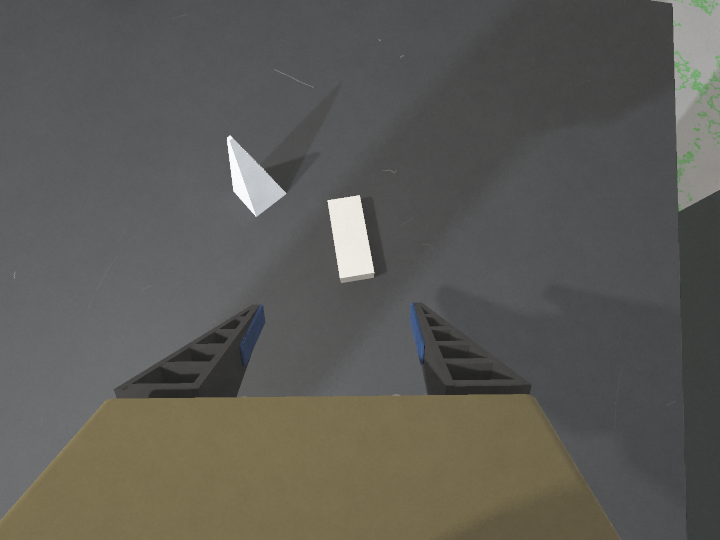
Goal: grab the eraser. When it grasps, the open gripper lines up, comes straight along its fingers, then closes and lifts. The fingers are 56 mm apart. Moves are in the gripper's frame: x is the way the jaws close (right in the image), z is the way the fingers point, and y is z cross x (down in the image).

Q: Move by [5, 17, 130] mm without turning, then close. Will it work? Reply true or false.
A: true

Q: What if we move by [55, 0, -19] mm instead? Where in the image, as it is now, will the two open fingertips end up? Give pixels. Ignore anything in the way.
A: [415, 339] and [582, 337]

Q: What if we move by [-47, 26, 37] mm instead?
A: [196, 322] and [307, 321]

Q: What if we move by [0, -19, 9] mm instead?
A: [264, 259] and [409, 257]

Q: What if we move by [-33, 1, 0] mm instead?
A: [179, 316] and [324, 314]

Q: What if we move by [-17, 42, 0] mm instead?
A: [237, 399] and [367, 397]

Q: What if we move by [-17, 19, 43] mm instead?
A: [256, 304] and [366, 302]

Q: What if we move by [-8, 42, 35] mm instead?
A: [275, 350] and [383, 349]

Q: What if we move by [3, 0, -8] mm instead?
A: [267, 324] and [421, 322]
